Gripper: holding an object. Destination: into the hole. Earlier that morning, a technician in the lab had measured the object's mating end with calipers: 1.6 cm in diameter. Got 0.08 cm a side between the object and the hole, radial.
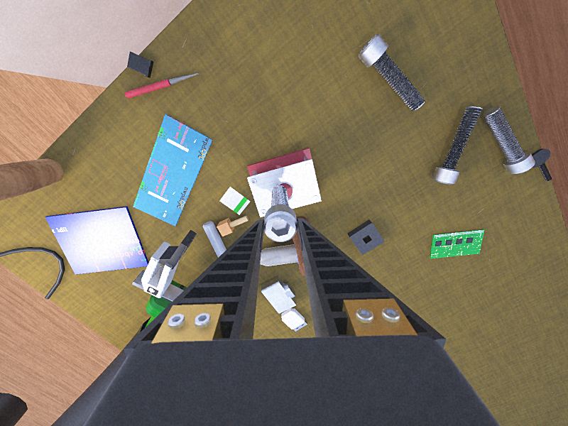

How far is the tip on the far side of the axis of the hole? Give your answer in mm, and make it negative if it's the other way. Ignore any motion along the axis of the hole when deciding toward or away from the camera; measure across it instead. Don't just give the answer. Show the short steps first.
Tip at (279, 192), hole at (284, 191)
Gap along the axis ≈ 5.4 mm
Pushed straight in, it lands at (279, 190)
Its miss has a component of 1.2 px nearer to the camera
Scale that way ≈ 0.93 px/mm
Offset = 1.2 / 0.93 = 1.3 mm
=> -1.3
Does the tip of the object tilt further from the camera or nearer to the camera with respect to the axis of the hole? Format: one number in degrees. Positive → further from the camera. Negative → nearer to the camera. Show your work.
Tip at (279, 192)
50 mm back along its center line: (280, 210)
If it were straight, that would be at (280, 208)
The difference has a component of 1.7 px further from the camera
At about 1.12 px/mm, that's 1.7 / 1.12 = 1.5 mm
Its back end leans asin(1.5 / 50) = 2° that way, so its tip points nearer to the camera
=> -2
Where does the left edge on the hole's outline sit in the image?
(276, 192)
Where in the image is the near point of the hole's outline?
(283, 183)
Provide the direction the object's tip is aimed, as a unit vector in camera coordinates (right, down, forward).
[-0.01, -0.41, 0.91]
